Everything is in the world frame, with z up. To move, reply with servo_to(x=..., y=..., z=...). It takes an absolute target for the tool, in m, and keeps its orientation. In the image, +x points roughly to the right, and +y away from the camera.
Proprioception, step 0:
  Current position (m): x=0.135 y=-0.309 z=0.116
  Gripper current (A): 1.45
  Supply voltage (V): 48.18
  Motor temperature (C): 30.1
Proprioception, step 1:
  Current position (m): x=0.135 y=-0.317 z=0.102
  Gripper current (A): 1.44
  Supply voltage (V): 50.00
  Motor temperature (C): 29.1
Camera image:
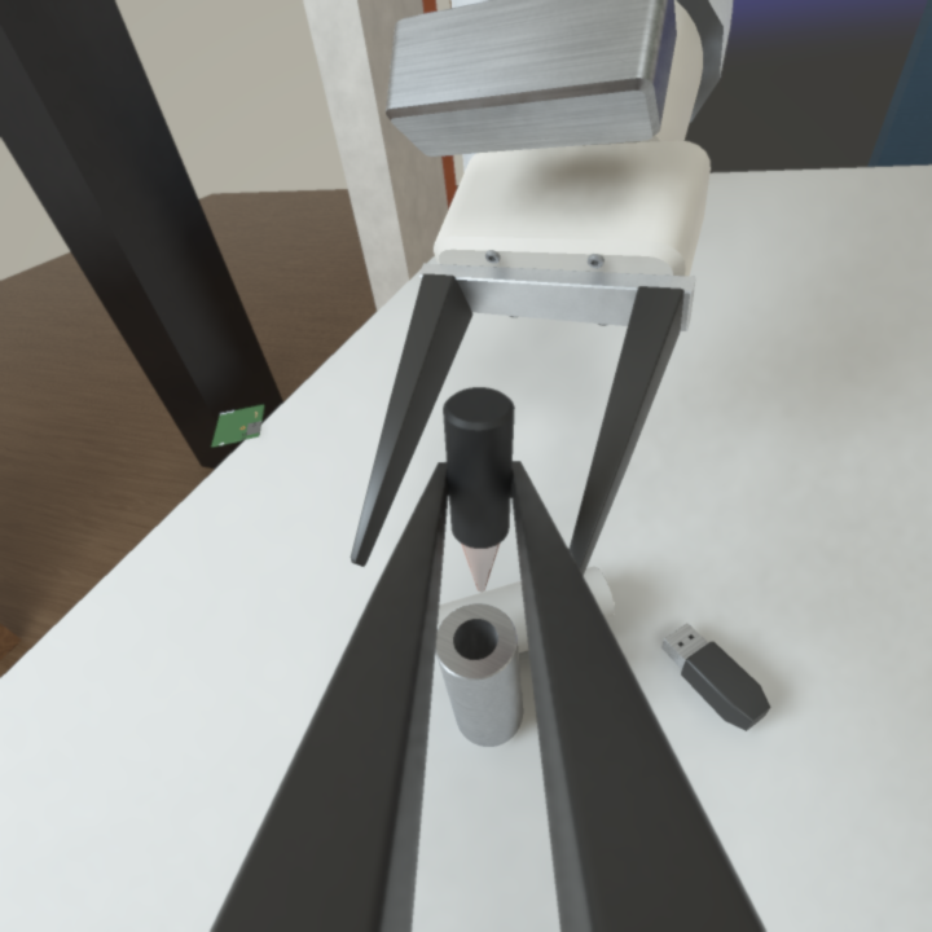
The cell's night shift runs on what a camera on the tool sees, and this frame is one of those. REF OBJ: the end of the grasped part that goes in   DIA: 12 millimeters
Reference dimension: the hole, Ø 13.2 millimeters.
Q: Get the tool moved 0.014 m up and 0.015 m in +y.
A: servo_to(x=0.135, y=-0.302, z=0.116)

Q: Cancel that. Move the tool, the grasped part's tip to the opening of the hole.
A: servo_to(x=0.131, y=-0.324, z=0.088)

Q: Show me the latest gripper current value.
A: 1.44 A
